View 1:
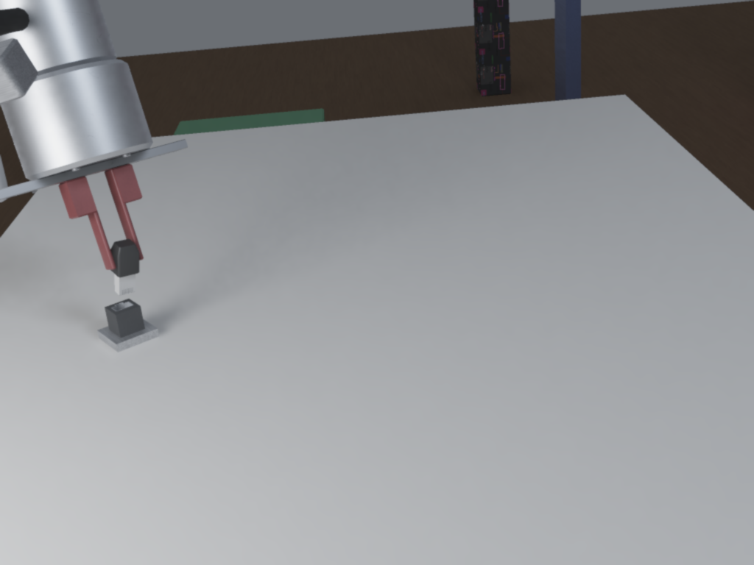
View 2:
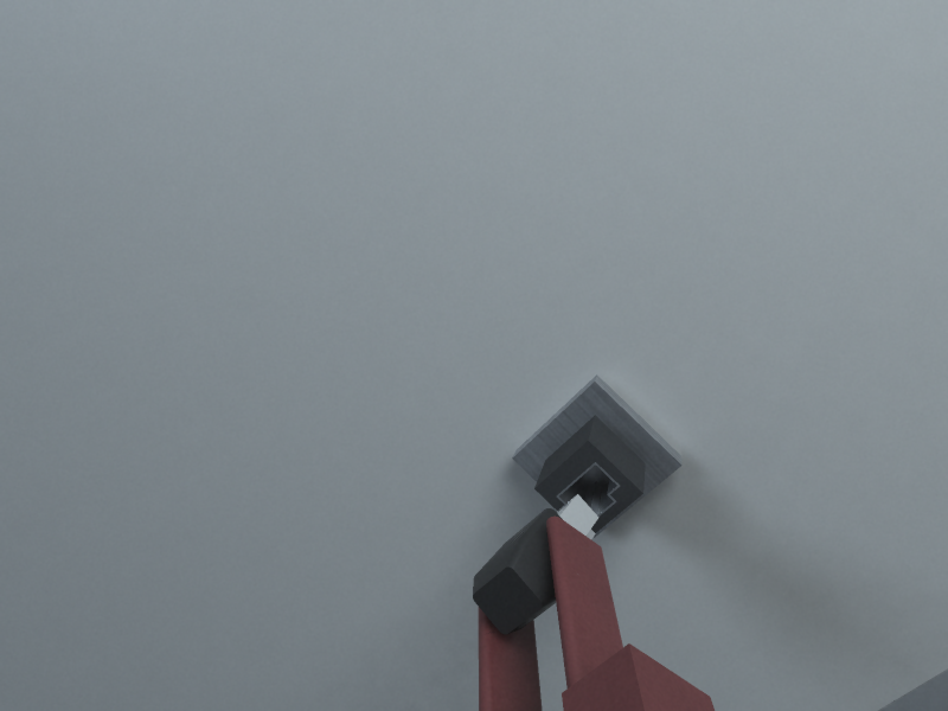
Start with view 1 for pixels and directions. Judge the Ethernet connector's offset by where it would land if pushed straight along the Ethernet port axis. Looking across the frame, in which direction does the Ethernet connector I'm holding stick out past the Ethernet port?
To the right.
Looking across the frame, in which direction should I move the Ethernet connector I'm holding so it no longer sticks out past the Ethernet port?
To the left.
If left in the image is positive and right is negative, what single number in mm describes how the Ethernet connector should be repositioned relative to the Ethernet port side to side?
+4 mm
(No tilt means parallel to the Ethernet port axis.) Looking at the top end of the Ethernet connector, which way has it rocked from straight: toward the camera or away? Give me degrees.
Toward the camera, 7.1°
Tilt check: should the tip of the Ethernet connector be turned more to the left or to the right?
right
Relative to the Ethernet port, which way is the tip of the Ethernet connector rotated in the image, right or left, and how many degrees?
Left, 9.0 degrees
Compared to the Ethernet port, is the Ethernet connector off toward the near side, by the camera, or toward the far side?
Toward the far side, 1 mm.
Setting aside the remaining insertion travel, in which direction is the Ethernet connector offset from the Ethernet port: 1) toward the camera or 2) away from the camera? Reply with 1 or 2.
2
